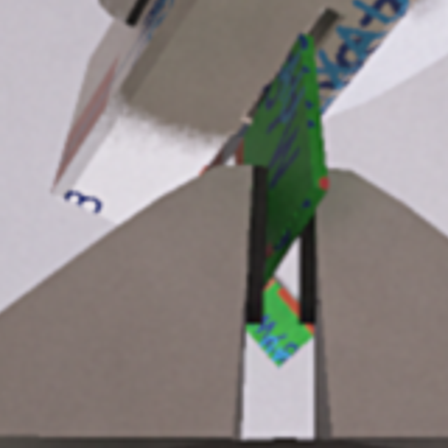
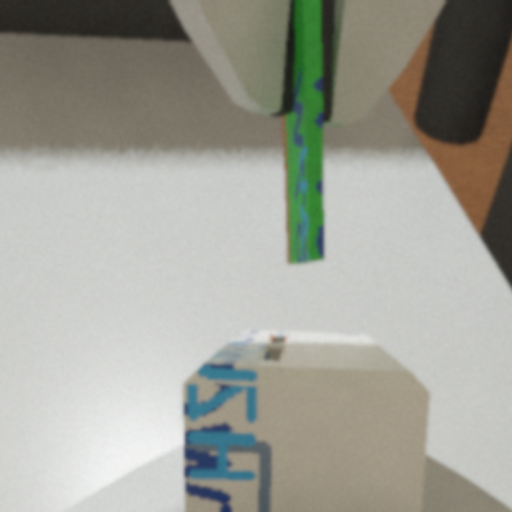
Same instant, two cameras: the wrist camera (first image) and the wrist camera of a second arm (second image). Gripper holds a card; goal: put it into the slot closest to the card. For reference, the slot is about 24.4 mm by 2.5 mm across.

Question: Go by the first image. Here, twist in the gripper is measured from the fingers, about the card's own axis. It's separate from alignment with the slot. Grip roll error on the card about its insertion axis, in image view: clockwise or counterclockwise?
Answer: clockwise

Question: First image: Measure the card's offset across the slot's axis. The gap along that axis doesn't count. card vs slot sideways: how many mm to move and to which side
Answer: 3 mm, right

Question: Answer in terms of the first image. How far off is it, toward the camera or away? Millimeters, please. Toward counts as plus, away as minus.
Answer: +4 mm

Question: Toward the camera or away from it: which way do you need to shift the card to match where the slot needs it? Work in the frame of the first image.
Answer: Away

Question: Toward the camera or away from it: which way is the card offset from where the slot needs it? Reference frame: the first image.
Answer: Toward

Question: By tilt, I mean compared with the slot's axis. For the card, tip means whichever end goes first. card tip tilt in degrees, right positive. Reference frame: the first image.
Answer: -3

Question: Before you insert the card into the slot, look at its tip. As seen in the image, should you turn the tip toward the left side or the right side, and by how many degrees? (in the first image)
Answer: The right side, 3 degrees

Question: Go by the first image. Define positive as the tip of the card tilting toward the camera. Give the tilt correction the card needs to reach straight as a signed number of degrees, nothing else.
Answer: -2

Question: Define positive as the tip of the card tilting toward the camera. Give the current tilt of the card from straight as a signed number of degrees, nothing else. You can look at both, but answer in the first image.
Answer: 2

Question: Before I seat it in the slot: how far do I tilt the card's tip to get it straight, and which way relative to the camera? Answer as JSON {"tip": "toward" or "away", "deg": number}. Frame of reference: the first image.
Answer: {"tip": "away", "deg": 2}

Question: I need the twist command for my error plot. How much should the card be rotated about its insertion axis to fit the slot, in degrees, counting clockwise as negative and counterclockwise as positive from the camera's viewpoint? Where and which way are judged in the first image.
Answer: -8°
